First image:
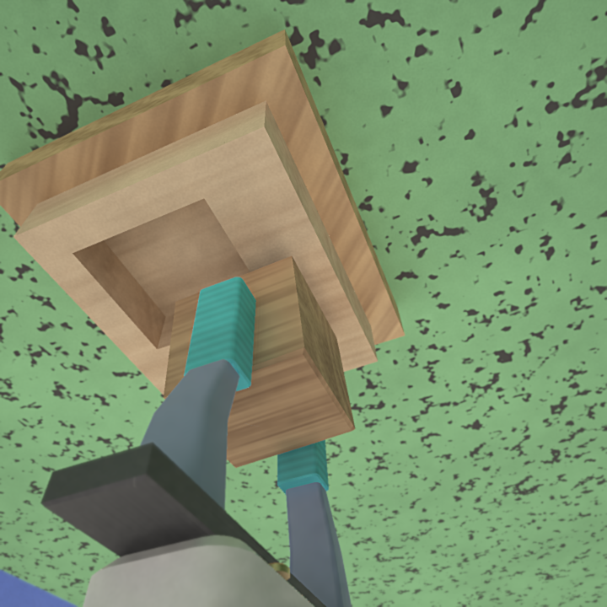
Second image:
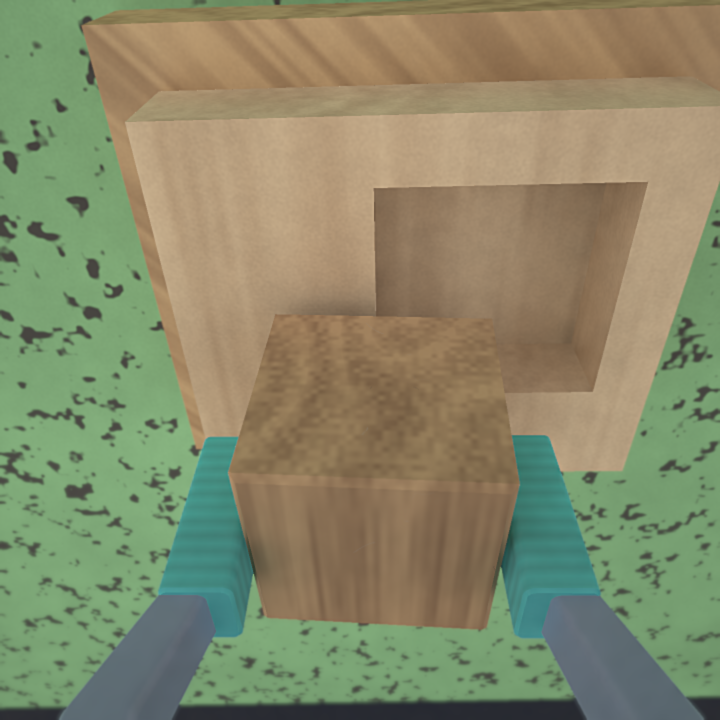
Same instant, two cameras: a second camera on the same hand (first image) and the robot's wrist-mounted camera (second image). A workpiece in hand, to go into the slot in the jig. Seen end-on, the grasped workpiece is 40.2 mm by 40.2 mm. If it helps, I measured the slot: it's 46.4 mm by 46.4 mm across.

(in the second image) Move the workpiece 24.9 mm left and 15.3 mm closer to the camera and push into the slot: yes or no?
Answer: No. That move goes the wrong way. Tilt the workpiece's rear end 4 degrees right and 2 degrees closer to the camera, pivoting on its leading end. Move the workpiece 24.9 mm right and 15.3 mm closer to the camera. Then guide it straight in.
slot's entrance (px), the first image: (178, 282)
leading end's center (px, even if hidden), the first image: (260, 318)
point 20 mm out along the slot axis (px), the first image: (167, 324)
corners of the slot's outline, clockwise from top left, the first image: (72, 253), (204, 198), (273, 309), (157, 349)
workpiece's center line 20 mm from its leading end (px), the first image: (262, 363)
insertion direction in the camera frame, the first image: [-0.03, -0.65, 0.76]
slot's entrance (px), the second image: (495, 301)
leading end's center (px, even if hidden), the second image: (382, 392)
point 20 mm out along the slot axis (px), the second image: (515, 364)
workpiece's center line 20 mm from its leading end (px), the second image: (378, 466)
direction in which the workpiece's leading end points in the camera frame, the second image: [0.07, -0.64, 0.76]
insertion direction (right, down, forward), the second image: [0.02, -0.60, 0.80]
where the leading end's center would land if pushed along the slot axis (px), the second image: (382, 379)
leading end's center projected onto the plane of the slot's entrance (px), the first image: (260, 310)
